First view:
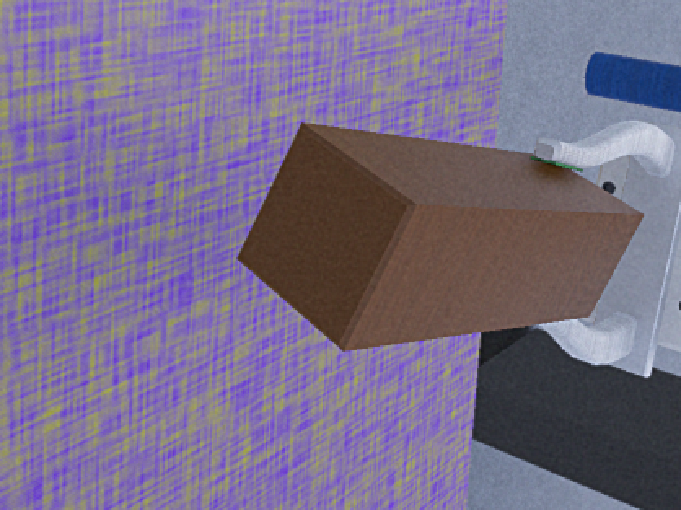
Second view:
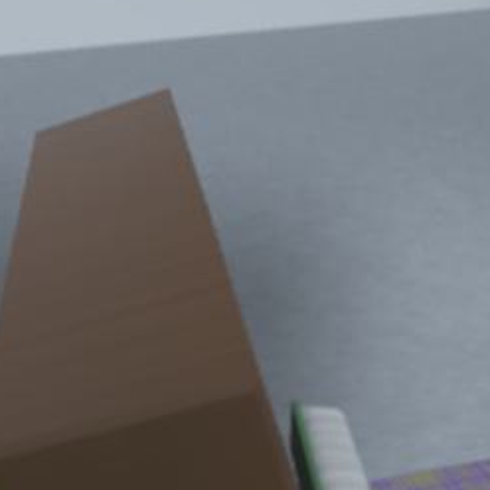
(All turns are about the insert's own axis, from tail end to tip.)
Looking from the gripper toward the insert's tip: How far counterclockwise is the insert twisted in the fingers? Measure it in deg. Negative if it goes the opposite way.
17
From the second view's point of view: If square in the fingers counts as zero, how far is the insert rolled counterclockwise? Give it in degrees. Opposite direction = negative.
17
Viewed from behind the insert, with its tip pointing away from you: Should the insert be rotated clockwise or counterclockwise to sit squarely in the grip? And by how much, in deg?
17 deg clockwise
